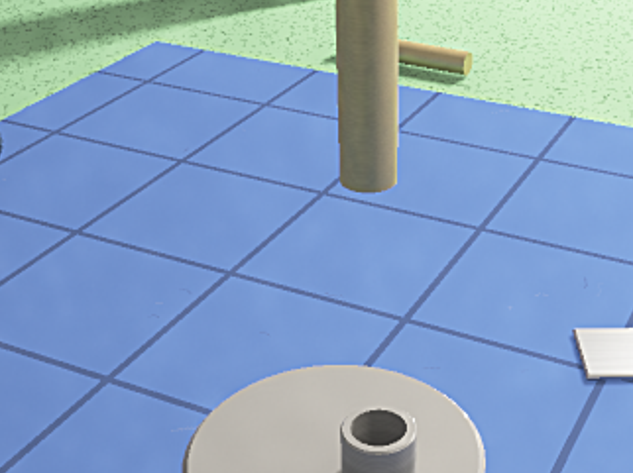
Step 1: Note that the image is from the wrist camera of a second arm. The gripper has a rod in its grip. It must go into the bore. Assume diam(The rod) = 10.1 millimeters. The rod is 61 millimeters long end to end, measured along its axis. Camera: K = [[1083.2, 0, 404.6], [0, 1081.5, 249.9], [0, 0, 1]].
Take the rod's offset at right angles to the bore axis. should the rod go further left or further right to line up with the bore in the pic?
further right
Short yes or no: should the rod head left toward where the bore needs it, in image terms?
No
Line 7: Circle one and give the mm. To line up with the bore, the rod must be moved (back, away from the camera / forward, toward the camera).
Forward, toward the camera, 13.8 mm
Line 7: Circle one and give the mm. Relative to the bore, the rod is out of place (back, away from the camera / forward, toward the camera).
Back, away from the camera, 13.8 mm
